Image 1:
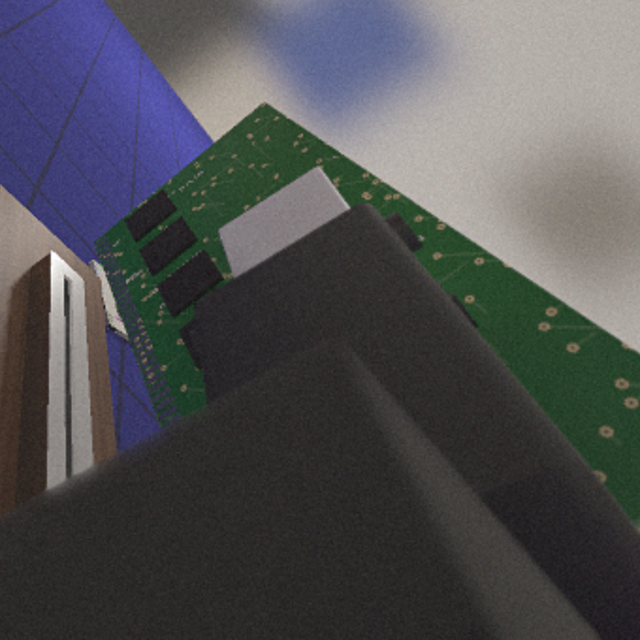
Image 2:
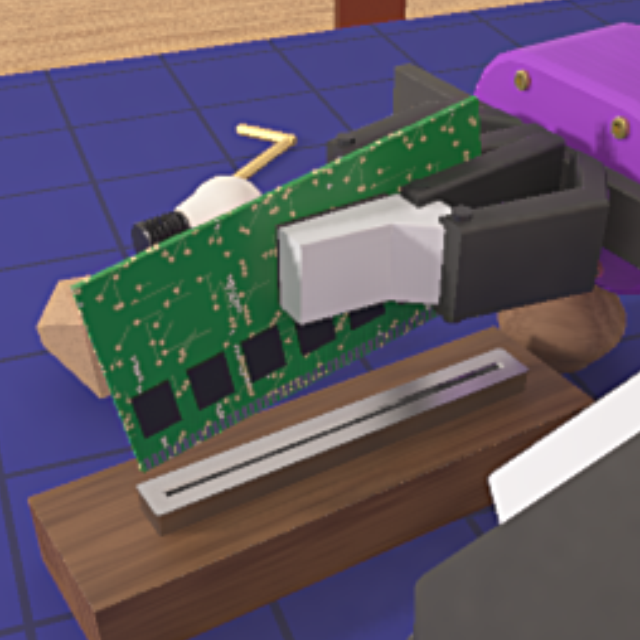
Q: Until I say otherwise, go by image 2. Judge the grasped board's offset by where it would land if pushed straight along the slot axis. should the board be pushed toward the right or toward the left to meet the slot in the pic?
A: toward the right

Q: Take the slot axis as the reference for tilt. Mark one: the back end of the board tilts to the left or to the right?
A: left

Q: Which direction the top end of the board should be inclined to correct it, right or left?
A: It should be inclined to the right.

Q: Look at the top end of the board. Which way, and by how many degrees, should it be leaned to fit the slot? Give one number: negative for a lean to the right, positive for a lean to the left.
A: -8°

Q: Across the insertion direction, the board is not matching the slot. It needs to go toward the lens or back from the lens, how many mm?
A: Back from the lens, 3 mm.

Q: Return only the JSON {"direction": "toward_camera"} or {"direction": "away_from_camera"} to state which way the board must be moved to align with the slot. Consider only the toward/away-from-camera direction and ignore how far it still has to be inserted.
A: {"direction": "away_from_camera"}

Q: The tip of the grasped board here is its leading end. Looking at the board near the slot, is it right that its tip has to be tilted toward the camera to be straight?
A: Yes
